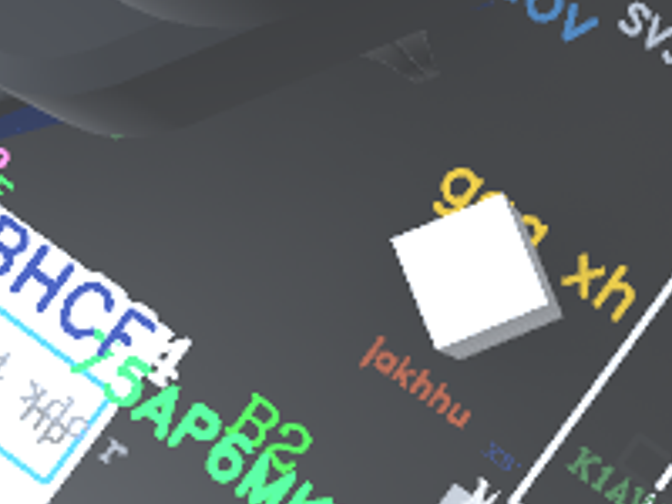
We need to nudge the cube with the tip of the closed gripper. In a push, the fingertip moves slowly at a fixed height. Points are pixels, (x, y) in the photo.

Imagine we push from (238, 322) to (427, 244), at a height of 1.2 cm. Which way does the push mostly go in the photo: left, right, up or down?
right

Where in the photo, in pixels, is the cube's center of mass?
(480, 279)

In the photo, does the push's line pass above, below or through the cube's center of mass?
Above it

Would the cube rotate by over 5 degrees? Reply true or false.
true
